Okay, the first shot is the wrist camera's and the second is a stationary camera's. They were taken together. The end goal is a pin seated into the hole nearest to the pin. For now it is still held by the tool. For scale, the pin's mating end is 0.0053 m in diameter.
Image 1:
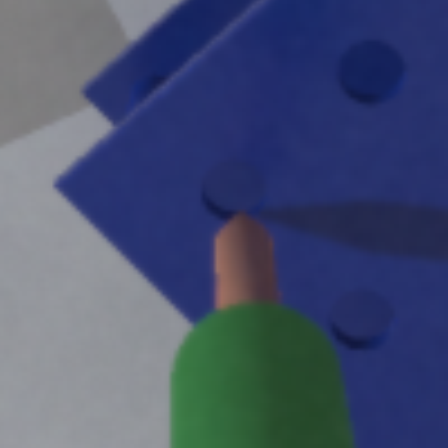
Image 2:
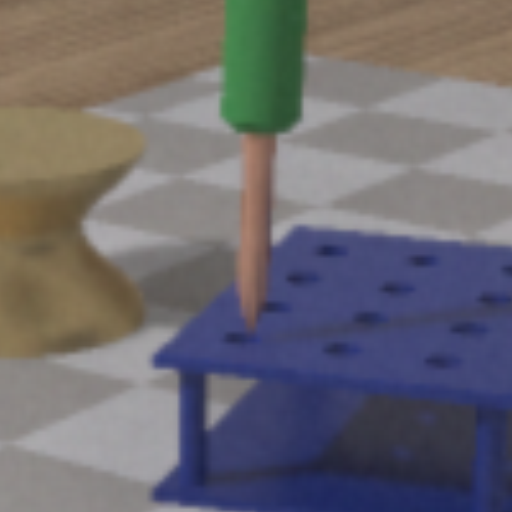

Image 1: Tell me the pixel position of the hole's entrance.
(233, 191)
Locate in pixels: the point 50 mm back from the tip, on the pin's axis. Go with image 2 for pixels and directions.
(264, 38)
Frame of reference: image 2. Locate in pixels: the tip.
(251, 334)
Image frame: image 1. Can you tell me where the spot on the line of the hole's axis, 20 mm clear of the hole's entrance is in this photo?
(222, 287)
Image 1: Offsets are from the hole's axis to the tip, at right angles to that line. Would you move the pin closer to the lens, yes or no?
Yes
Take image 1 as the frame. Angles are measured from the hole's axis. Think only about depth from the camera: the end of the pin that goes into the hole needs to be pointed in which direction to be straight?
Toward the camera
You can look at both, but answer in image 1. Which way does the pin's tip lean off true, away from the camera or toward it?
Away
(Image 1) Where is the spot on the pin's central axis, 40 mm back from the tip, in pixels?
(258, 401)
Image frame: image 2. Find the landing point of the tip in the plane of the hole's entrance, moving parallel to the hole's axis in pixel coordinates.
(251, 341)
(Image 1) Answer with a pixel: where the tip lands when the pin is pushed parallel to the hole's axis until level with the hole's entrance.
(241, 210)
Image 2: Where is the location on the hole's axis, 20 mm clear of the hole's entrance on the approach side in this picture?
(243, 225)
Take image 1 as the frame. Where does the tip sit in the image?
(240, 215)
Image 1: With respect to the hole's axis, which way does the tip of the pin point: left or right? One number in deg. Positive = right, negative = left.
-4
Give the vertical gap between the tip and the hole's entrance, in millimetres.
1.1 mm
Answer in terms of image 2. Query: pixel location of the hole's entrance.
(242, 338)
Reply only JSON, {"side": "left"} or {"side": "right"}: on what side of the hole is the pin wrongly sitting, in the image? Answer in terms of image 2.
{"side": "right"}
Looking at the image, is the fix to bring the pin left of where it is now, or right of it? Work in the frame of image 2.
The fix is to bring it left.
